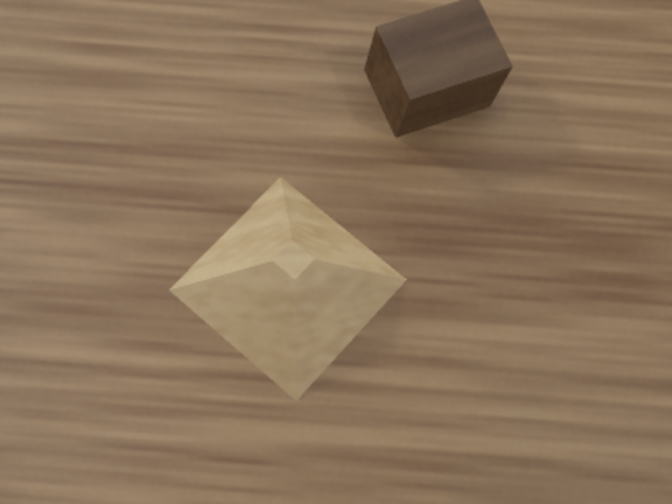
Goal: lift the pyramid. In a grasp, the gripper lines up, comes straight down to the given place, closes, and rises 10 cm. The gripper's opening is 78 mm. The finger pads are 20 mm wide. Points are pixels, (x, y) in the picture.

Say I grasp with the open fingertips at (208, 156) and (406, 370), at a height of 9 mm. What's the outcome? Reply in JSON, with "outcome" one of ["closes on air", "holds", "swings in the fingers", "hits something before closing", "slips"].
{"outcome": "slips"}
